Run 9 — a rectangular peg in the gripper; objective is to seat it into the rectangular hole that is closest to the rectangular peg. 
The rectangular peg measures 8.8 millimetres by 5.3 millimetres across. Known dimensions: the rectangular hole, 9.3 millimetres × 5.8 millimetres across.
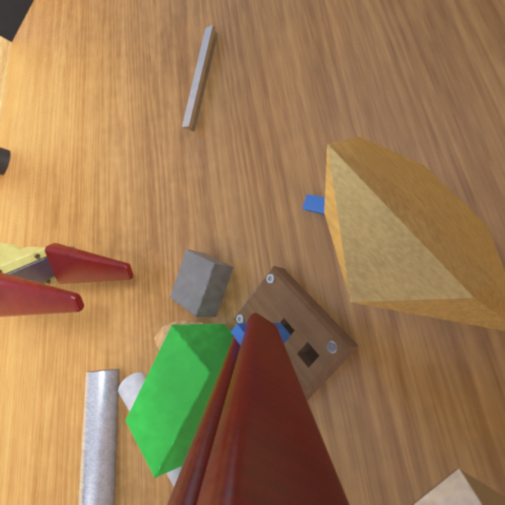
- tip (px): (282, 332)
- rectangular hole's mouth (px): (285, 327)
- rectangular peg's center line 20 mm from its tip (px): (258, 334)
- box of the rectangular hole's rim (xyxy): [277, 317, 294, 338]
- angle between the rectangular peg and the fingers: 47°
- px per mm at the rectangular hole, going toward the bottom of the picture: 1.9
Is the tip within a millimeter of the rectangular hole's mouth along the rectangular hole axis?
no
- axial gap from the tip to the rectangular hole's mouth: 9 mm
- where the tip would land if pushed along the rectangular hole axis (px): (292, 332)
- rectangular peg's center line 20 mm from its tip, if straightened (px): (258, 334)
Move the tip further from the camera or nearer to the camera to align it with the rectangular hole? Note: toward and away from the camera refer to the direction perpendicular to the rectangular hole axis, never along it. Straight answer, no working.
further
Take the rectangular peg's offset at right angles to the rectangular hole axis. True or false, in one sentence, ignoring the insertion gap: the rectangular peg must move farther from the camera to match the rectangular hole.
True, it must move farther from the camera.
